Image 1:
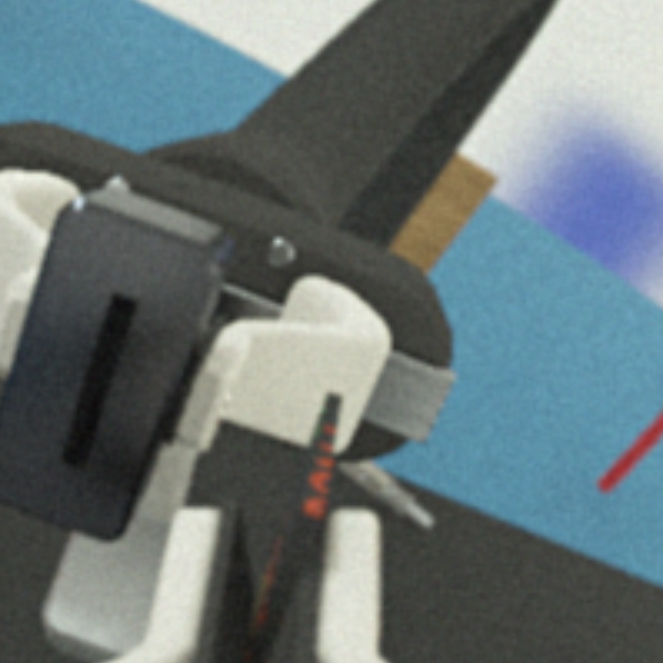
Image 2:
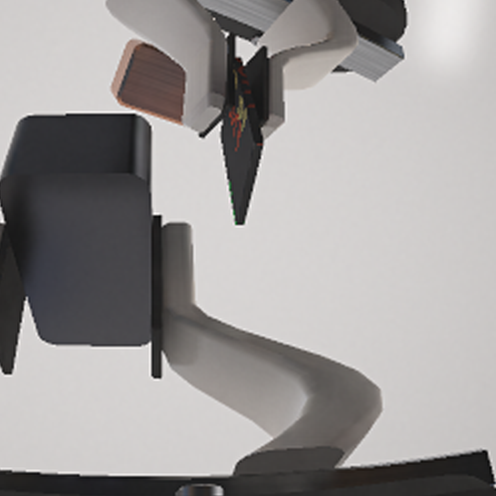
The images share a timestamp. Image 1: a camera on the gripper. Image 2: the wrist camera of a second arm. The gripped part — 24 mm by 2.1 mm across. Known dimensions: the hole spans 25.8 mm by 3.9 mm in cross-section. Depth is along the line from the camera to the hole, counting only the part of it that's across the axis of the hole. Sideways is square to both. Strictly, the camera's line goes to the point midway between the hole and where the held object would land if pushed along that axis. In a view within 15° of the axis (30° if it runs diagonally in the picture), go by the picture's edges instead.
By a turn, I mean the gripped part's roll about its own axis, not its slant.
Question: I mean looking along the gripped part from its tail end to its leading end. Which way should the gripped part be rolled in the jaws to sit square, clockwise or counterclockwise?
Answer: counterclockwise
